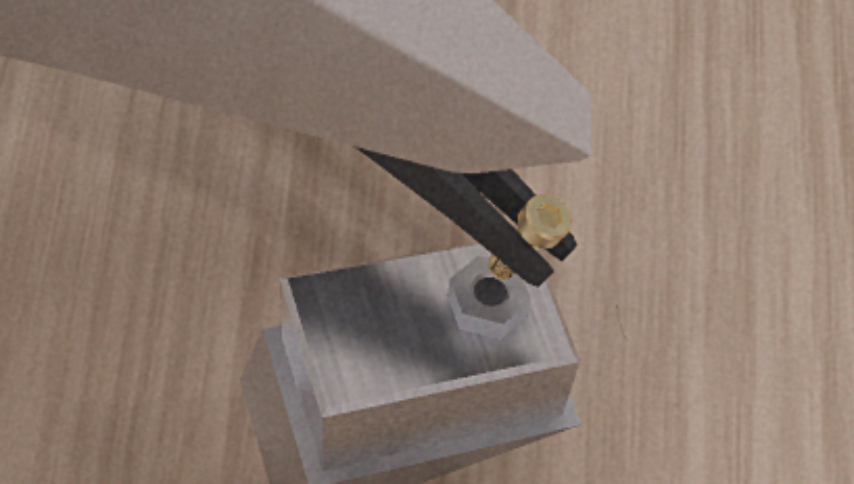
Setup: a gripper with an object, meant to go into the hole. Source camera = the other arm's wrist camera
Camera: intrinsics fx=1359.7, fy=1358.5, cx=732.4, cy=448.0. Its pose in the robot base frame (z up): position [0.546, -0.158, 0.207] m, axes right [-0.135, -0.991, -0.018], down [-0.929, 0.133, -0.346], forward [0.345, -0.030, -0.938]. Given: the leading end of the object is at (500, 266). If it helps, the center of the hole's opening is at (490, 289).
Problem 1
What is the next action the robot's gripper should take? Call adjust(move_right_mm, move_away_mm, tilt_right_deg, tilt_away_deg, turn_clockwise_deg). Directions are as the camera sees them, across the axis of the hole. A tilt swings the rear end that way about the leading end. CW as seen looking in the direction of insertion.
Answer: adjust(-0.9, -1.4, -16, 7, 0)
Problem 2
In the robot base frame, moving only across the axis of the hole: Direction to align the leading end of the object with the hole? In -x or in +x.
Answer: -x
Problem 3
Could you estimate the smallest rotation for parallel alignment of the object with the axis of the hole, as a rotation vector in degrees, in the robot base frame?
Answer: [-13, 10, 4]
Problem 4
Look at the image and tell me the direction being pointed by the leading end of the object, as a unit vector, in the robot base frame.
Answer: [0.12, 0.50, -0.86]
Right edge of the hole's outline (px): (507, 293)
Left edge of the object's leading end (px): (487, 261)
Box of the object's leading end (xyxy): [487, 253, 514, 279]
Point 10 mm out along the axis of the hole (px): (497, 257)
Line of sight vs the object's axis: 31 degrees
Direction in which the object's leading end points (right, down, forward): [-0.50, 0.25, 0.83]
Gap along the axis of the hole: 6 mm
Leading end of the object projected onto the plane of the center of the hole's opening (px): (497, 283)
